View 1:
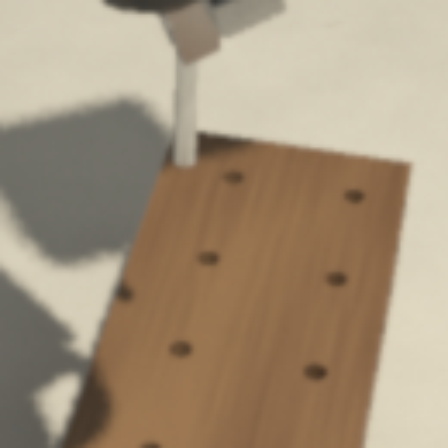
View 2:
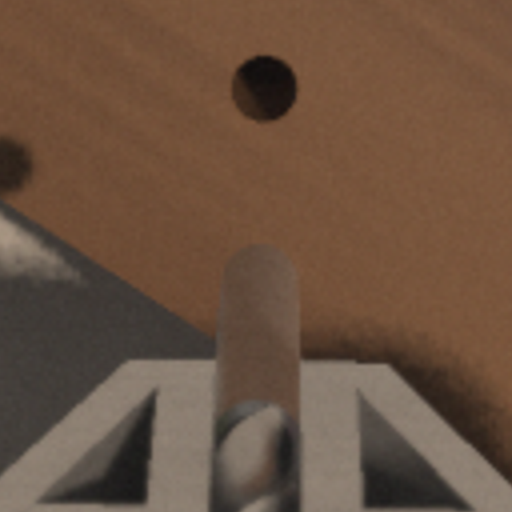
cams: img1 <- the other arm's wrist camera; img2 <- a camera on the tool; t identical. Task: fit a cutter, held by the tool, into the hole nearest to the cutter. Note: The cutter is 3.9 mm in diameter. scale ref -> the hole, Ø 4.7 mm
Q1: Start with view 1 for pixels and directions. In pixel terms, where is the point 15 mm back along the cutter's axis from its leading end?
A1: (185, 95)
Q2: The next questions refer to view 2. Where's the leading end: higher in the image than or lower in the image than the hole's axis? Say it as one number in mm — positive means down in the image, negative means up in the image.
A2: 0
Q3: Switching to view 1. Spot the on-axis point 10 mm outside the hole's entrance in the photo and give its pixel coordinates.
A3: (181, 314)
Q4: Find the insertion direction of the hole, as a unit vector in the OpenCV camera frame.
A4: [-0.02, 0.70, 0.71]
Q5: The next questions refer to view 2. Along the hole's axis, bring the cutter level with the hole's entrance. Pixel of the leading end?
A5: (265, 89)
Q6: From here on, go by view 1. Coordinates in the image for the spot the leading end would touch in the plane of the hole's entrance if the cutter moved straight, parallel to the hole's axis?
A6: (180, 349)
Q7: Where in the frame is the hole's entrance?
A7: (180, 348)
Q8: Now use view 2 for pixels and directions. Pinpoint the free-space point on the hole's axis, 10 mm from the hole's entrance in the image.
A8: (263, 118)
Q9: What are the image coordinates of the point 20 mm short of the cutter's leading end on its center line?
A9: (256, 410)
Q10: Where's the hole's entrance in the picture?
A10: (264, 89)
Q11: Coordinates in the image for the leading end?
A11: (259, 280)
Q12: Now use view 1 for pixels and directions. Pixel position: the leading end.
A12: (184, 161)
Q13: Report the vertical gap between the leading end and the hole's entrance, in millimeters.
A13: 50
